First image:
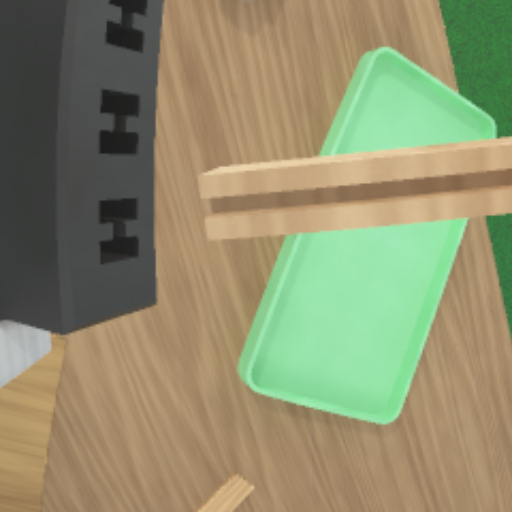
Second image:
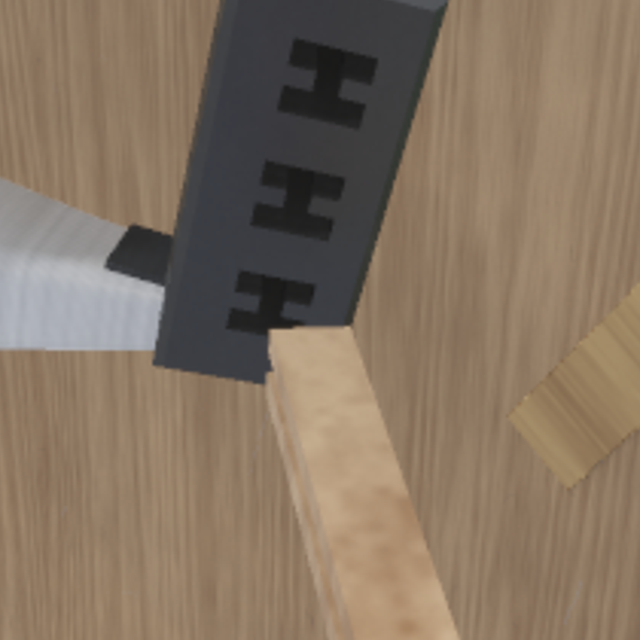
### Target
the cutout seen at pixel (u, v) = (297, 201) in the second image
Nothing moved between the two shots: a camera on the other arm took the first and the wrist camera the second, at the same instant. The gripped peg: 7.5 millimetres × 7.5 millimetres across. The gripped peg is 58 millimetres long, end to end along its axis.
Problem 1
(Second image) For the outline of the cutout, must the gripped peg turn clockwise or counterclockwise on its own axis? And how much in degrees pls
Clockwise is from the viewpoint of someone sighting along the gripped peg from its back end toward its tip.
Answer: clockwise, 8.2°
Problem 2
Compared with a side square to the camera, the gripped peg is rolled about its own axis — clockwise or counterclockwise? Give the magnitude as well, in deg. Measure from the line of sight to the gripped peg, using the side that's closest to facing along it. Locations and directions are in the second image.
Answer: clockwise, 16.8°
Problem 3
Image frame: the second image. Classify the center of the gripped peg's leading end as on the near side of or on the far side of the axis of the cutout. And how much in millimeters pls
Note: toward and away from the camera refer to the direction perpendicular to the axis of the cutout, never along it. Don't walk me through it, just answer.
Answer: far side, 9.7 mm
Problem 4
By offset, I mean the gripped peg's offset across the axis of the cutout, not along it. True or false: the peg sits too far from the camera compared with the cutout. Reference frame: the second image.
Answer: True
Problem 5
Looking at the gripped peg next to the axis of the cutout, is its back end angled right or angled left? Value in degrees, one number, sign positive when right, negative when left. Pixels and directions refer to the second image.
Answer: +10.7
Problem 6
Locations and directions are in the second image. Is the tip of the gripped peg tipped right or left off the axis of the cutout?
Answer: left
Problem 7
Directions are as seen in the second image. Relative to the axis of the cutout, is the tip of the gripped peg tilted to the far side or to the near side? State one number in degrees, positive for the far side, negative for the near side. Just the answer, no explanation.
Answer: +5.0
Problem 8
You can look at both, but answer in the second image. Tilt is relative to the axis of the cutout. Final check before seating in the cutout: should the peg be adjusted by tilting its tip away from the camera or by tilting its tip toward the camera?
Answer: It should be adjusted by tilting its tip 5.0° toward the camera.
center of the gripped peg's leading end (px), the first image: [214, 202]
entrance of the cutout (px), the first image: [120, 123]
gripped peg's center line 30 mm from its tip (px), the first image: [464, 178]
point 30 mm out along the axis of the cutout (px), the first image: [341, 122]
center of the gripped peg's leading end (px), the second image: [308, 360]
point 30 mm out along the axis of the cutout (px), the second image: [286, 403]
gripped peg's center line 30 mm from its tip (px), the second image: [370, 570]
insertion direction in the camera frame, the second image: [-0.14, -0.65, 0.74]
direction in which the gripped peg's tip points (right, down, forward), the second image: [-0.34, -0.58, 0.74]
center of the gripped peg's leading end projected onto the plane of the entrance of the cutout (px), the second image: [311, 283]
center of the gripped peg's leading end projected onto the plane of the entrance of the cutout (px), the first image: [134, 197]
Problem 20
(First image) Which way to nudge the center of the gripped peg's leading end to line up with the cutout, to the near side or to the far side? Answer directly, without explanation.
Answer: near side
